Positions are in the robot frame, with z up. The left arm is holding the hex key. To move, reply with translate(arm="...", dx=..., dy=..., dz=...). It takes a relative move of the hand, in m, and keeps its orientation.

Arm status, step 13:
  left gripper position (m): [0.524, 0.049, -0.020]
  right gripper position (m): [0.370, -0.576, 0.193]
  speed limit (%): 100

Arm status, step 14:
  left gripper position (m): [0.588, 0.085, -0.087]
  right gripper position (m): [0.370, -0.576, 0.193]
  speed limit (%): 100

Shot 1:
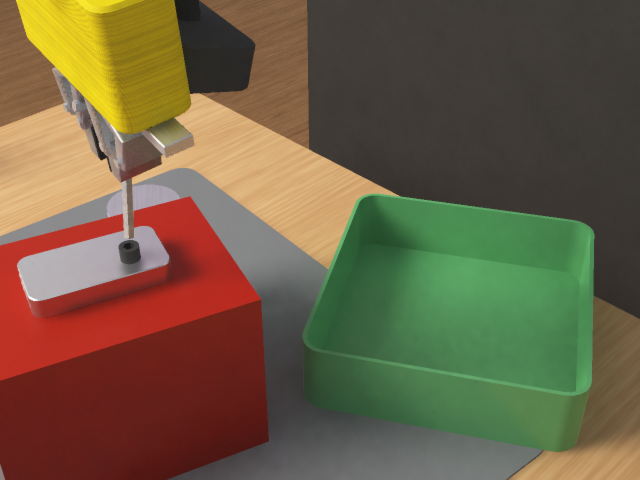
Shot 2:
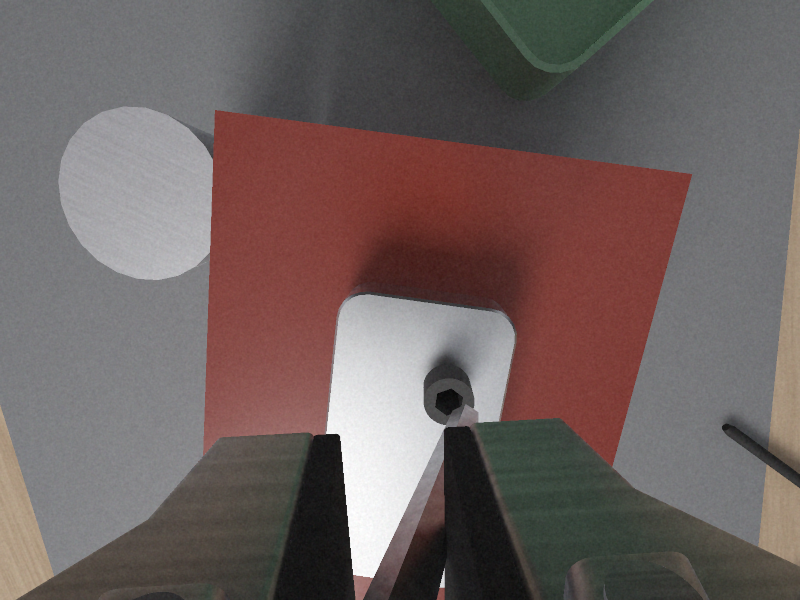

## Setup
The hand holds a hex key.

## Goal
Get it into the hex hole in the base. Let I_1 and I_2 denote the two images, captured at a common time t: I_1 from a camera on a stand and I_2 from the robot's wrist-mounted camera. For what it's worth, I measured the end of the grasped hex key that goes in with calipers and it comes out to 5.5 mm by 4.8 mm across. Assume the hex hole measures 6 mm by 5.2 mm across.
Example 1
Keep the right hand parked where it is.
translate(arm="right", dx=0.000, dy=0.000, dz=0.000)

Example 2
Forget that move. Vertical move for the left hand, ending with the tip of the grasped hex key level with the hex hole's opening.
translate(arm="left", dx=0.000, dy=0.000, dz=-0.007)

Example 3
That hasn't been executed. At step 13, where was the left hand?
[0.524, 0.049, -0.020]
